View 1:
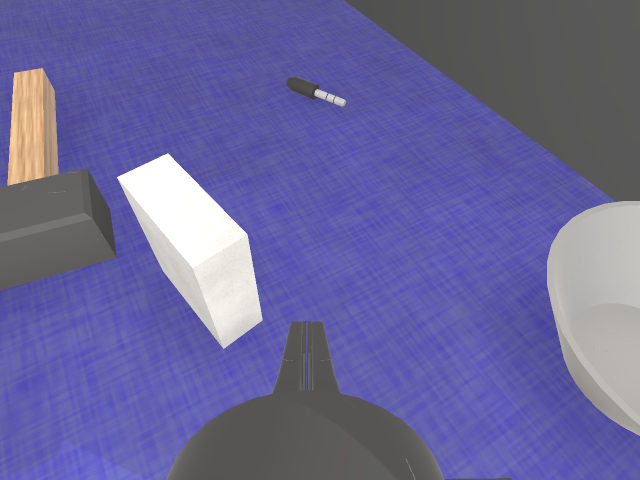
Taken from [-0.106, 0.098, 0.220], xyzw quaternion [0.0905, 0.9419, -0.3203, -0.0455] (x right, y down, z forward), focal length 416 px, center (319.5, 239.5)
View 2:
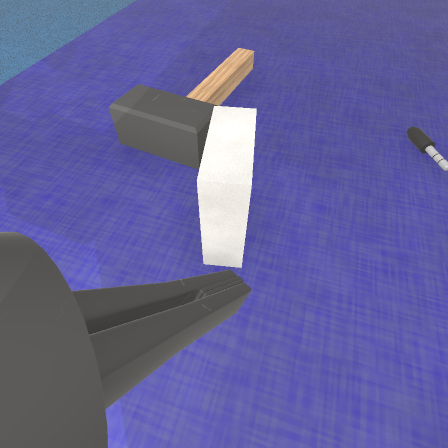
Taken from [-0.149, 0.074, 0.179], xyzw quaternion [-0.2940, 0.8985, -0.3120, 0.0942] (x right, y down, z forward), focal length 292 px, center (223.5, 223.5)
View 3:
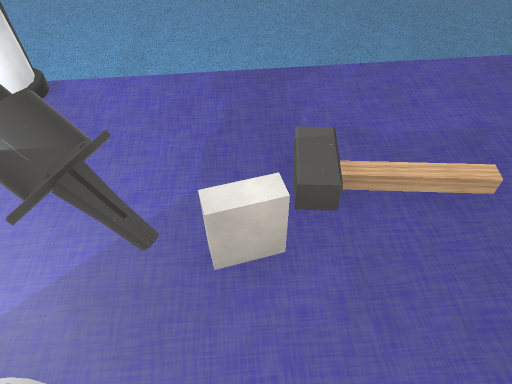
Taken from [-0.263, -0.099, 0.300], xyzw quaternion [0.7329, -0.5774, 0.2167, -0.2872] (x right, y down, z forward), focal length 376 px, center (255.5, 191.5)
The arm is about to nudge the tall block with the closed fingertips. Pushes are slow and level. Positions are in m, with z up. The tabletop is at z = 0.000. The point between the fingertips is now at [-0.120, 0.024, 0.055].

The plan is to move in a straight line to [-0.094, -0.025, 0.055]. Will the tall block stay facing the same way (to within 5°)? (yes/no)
no

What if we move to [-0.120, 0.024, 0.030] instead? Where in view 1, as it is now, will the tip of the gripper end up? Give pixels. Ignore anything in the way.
[306, 360]

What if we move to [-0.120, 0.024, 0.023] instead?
[306, 365]

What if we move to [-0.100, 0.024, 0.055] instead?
[258, 345]

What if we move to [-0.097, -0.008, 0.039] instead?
[249, 299]

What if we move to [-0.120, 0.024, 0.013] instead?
[306, 373]

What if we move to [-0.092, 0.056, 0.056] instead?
[248, 430]

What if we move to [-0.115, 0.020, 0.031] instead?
[295, 353]
